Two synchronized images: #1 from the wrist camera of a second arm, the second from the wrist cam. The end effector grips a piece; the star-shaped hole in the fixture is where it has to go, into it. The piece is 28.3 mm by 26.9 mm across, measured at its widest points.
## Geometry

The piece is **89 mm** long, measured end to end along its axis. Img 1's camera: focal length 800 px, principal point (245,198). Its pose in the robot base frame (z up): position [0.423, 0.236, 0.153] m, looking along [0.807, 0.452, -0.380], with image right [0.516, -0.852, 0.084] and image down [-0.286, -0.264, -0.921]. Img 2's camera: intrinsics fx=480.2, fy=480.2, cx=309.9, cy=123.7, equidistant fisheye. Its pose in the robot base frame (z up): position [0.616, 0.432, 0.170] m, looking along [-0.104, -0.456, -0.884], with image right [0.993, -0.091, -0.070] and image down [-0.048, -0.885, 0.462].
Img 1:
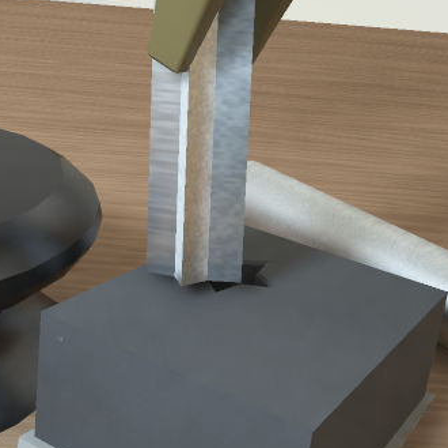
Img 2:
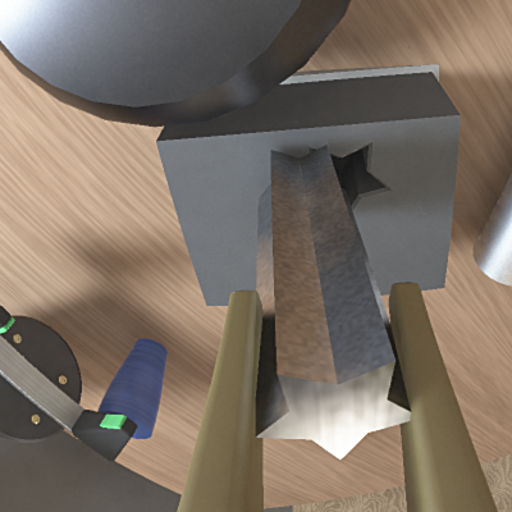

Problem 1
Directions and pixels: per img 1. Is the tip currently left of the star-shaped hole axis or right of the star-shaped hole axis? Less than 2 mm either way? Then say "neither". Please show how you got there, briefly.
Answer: Tip at (197,272), star-shaped hole at (229,270)
Gap along the axis ≈ 2.5 mm
Pushed straight in, it lands at (196,280)
Its miss has a component of 30.8 px left
Scale that way ≈ 3.37 px/mm
Offset = 30.8 / 3.37 = 9.1 mm
Final answer: left
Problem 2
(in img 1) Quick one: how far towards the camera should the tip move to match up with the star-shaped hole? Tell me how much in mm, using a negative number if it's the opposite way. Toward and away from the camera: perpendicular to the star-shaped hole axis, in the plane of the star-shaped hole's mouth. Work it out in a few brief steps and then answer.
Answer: Img 1: tip at (197,272), star-shaped hole at (229,270)
Img 2: tip at (301,181), star-shaped hole at (343,181)
Let g be the gap along the axis, d the offset away from img 1's camera, and s the offset to the right in img 1
s ≈ -9.1 mm
In img 1 it looks -1.8 mm out along the axis: 0.92 g + 0.4 d + 0.01 s = -1.8
In img 2 it looks -13.2 mm across the axis (right is positive): 0.89 d + 0.46 s = -13.2
Solving: g = 2.5 mm, d = -10.1 mm
Final answer: -10.1
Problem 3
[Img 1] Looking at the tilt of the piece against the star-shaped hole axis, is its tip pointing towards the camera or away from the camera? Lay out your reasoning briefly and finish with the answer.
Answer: If it were straight, the piece would be seen about 66° from end-on
It's seen about 75° from end-on
Its back end leans 75 - 66 = 9° away from the camera, so its tip points towards the camera
Final answer: towards
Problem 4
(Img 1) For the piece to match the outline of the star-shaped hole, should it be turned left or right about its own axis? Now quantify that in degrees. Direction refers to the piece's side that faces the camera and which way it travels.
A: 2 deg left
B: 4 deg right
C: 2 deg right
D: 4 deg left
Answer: C
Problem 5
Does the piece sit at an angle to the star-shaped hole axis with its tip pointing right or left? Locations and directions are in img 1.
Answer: right
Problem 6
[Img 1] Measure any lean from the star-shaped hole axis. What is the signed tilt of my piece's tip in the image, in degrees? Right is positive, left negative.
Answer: 4°
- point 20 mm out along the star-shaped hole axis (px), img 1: (237,208)
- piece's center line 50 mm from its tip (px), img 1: (204,98)
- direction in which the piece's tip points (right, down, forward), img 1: [-0.05, 0.98, 0.17]
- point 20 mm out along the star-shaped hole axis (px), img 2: (347,219)
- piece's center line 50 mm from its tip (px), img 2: (316,276)
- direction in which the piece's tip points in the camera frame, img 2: [-0.08, -0.32, 0.94]
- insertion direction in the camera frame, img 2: [-0.01, -0.46, 0.89]
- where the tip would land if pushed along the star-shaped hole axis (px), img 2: (301,177)
